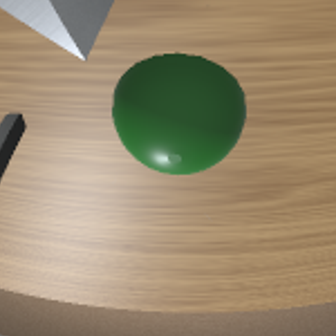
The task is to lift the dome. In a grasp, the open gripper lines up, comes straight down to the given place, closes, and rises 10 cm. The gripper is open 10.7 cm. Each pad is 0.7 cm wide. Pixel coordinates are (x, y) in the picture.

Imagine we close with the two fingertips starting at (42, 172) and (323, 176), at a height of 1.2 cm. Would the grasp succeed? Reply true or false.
false
